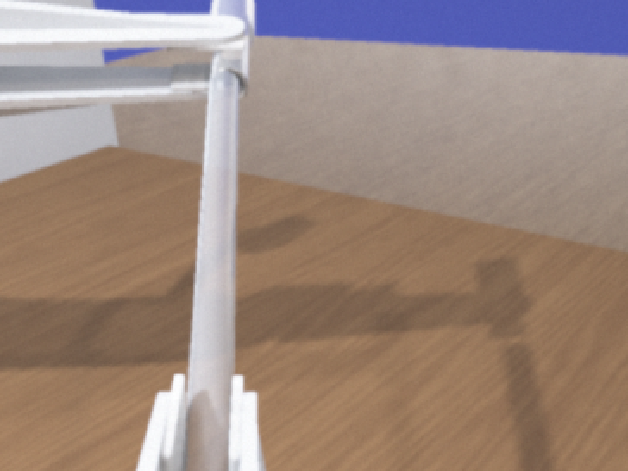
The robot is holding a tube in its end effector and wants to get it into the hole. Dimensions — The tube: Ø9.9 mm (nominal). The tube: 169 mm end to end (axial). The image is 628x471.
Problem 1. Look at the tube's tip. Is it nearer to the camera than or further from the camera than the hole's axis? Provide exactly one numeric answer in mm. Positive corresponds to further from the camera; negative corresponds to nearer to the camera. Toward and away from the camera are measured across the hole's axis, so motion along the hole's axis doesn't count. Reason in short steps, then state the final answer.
Tip at (224, 85), hole at (229, 86)
Gap along the axis ≈ 8.8 mm
Pushed straight in, it lands at (224, 73)
Its miss has a component of 12.8 px nearer to the camera
Scale that way ≈ 2.8 px/mm
Offset = 12.8 / 2.8 = 4.6 mm
=> -4.6
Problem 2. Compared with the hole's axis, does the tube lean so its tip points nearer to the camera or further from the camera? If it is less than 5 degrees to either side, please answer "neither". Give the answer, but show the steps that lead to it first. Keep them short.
If it were straight, the tube would be seen about 25° from end-on
It's seen about 25° from end-on
Its back end leans 25 - 25 = 0°
=> neither
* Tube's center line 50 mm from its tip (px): (220, 163)
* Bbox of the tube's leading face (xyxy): [209, 71, 238, 99]
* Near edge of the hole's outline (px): (230, 71)
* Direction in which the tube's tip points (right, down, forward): [0.00, -0.74, 0.67]
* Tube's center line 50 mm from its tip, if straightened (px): (219, 162)
